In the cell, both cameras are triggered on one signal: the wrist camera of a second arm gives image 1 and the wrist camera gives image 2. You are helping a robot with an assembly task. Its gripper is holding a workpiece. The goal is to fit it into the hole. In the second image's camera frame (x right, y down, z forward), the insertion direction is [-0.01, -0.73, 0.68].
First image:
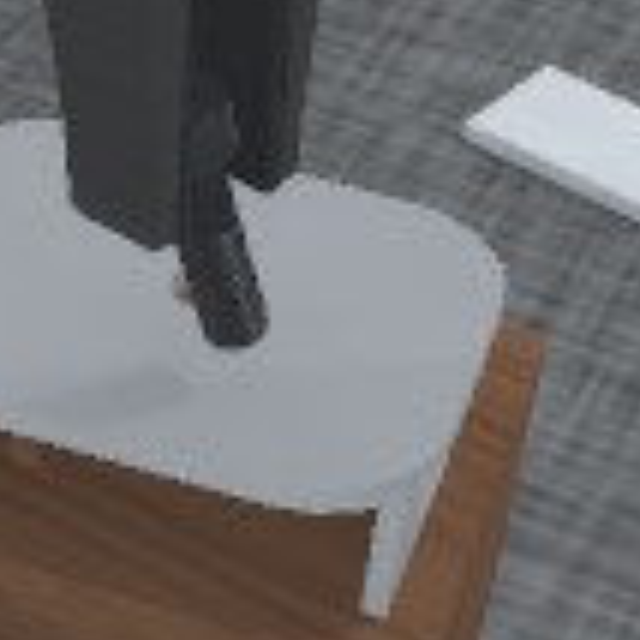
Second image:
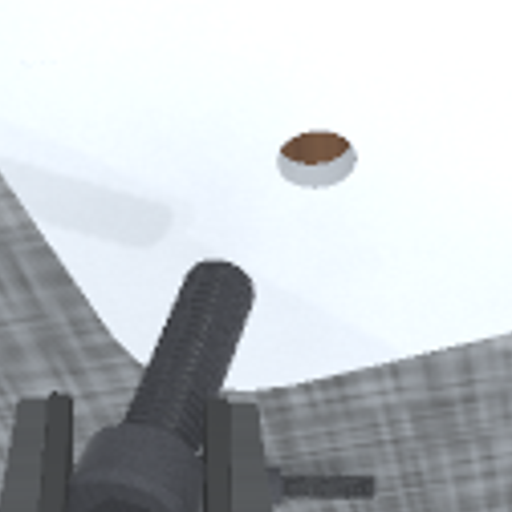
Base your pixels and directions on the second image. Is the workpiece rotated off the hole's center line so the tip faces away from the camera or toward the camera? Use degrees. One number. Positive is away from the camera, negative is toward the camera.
10
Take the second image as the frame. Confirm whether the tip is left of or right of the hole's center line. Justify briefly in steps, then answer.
Tip at (221, 286), hole at (316, 160)
Gap along the axis ≈ 5.9 mm
Pushed straight in, it lands at (220, 246)
Its miss has a component of 101.4 px left
Scale that way ≈ 9.36 px/mm
Offset = 101.4 / 9.36 = 10.8 mm
=> Left
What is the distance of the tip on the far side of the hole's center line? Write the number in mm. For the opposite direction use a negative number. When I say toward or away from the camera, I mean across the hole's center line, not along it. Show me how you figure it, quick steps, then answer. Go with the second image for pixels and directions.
The second image: tip at (221, 286), hole at (316, 160)
The first image: tip at (236, 329), hole at (202, 286)
Let g be the gap along the axis, d the offset away from the second image's camera, and s the offset to the right in the second image
s ≈ -10.8 mm
In the second image it looks 12.5 mm out along the axis: 0.69 g + 0.72 d + 0.04 s = 12.5
In the first image it looks -4.7 mm out along the axis: 0.8 g - 0.32 d + 0.5 s = -4.7
Solving: g = 5.8 mm, d = 12.4 mm
=> 12.4
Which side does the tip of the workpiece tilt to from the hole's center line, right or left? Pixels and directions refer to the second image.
Right
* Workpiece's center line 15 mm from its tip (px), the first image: (208, 236)
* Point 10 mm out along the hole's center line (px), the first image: (207, 221)
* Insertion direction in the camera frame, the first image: [-0.06, 0.74, 0.67]
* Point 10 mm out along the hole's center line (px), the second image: (323, 229)
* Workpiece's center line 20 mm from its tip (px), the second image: (169, 413)
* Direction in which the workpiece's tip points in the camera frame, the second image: [0.26, -0.60, 0.76]
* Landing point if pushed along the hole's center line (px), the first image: (232, 368)
